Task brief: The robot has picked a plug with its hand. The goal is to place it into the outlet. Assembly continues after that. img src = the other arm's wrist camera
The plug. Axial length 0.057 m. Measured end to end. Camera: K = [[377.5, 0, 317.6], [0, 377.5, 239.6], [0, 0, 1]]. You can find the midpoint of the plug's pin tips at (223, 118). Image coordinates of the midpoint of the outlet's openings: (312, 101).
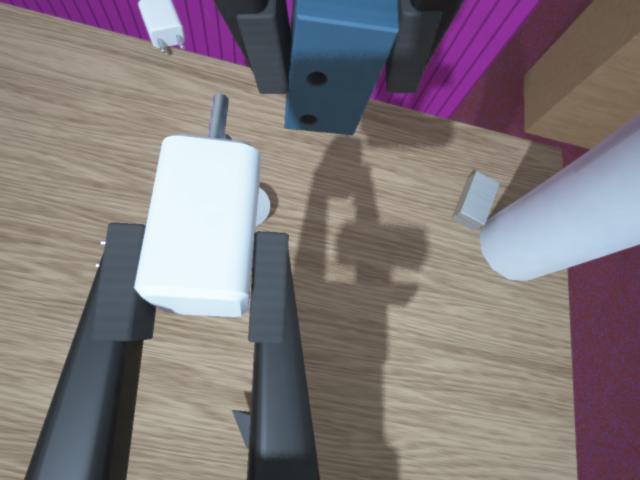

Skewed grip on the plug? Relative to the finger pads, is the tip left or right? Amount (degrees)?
right, 2 degrees
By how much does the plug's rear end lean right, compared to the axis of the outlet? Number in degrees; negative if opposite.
-1
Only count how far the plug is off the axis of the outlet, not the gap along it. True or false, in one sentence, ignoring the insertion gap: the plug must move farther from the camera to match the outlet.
False, it must not move farther from the camera.
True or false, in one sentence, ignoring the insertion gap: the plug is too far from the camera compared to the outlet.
True, it is too far from the camera.
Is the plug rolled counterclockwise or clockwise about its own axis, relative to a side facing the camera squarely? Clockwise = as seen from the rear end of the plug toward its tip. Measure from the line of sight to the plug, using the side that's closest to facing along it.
counterclockwise
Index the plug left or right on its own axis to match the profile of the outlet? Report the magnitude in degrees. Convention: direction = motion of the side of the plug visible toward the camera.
left, 2 degrees
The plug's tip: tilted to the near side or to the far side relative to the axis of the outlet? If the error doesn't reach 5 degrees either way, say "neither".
neither
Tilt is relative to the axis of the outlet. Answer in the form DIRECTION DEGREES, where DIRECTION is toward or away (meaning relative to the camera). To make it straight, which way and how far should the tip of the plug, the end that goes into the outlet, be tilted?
toward 3
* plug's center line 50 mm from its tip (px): (201, 280)
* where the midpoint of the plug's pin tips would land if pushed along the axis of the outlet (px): (224, 110)
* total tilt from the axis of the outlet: 3 degrees
